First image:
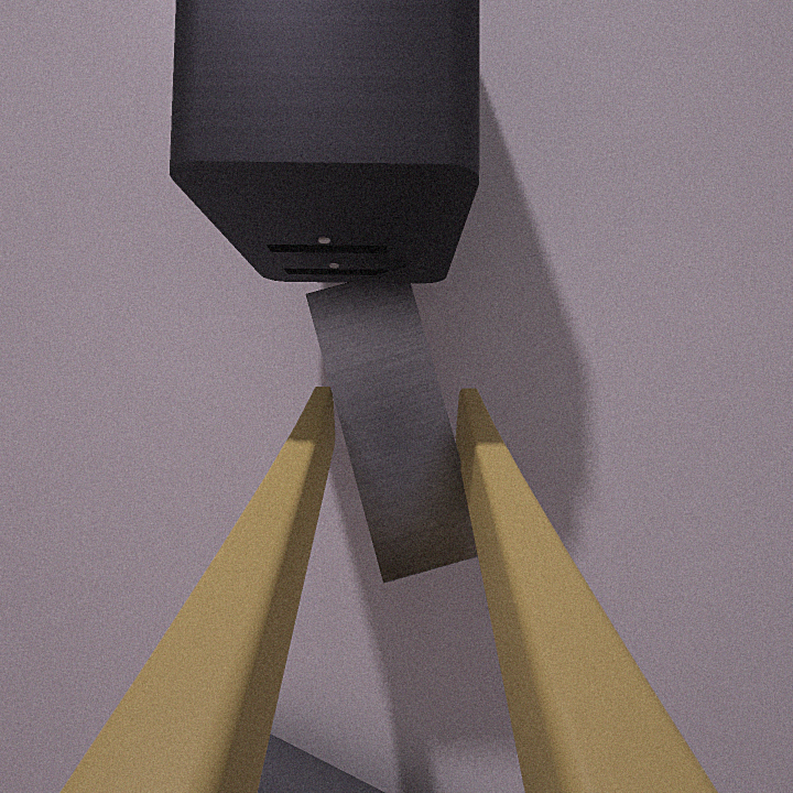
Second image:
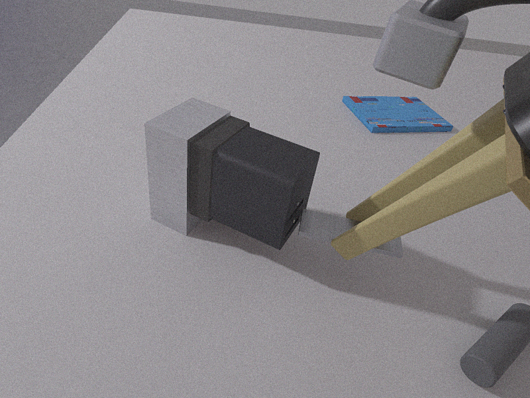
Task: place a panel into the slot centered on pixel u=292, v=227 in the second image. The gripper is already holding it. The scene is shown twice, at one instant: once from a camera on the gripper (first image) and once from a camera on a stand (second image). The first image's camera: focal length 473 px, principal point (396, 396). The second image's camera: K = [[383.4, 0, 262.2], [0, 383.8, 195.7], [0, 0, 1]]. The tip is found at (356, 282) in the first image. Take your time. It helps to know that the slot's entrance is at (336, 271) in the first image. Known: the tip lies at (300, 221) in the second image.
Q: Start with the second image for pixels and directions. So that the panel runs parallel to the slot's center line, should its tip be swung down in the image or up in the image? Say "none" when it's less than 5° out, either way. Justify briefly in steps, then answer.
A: Tip at (300, 221)
50 mm back along its center line: (379, 239)
If it were straight, that would be at (377, 254)
The difference has a component of 15.4 px up in the image
At about 1.65 px/mm, that's 15.4 / 1.65 = 9.3 mm
Its rear end leans asin(9.3 / 50) = 11° that way, so its tip points down in the image
Final answer: Up

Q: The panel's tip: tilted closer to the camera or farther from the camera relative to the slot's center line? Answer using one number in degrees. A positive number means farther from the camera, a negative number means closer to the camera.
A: -12

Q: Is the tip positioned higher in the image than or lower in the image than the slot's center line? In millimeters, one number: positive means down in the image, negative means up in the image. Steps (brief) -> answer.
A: Tip at (300, 221), slot at (292, 227)
Gap along the axis ≈ 3.2 mm
Pushed straight in, it lands at (295, 219)
Its miss has a component of 8.4 px up in the image
Scale that way ≈ 1.58 px/mm
Offset = 8.4 / 1.58 = 5.3 mm
Final answer: -5.3

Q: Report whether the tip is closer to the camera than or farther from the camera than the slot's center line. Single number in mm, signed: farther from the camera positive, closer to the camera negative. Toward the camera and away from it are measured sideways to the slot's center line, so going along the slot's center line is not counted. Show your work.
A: The second image: tip at (300, 221), slot at (292, 227)
The first image: tip at (356, 282), slot at (336, 271)
Let g be the gap along the axis, d the offset away from the second image's camera, and s the offset downward in the second image
s ≈ -5.3 mm
In the second image it looks 3.4 mm out along the axis: 0.98 g + 0.19 d = 3.4
In the first image it looks 4.2 mm across the axis (right is positive): 0.83 d - 0.56 s = 4.2
Solving: g = 3.2 mm, d = 1.5 mm
Final answer: 1.5

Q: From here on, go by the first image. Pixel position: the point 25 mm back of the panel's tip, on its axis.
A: (386, 392)

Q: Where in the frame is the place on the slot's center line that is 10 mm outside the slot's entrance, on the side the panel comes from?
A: (336, 315)

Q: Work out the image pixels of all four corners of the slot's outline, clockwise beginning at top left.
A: (283, 268), (388, 269), (388, 275), (287, 274)

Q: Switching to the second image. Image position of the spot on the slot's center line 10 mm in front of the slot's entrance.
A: (306, 233)

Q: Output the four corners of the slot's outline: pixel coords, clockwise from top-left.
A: (299, 214), (298, 219), (284, 240), (285, 235)

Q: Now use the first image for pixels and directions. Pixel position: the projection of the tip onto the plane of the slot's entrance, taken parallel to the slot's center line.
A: (356, 267)
